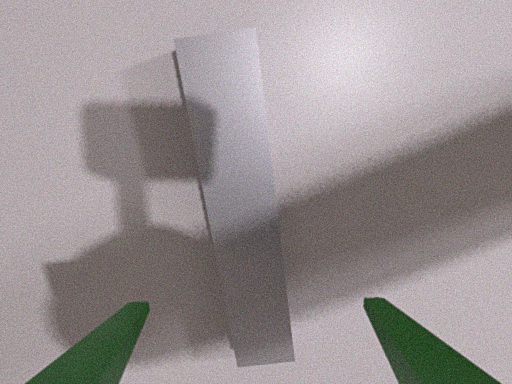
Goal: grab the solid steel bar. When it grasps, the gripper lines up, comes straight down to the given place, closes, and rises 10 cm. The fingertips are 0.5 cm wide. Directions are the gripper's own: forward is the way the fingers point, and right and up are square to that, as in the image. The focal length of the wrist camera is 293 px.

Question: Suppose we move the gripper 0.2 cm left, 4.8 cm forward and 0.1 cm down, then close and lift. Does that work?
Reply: Yes

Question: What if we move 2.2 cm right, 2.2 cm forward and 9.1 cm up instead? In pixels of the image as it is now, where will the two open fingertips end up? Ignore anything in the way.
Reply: [204, 36] and [431, 32]

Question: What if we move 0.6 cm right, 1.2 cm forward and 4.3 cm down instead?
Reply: [184, 368] and [358, 364]
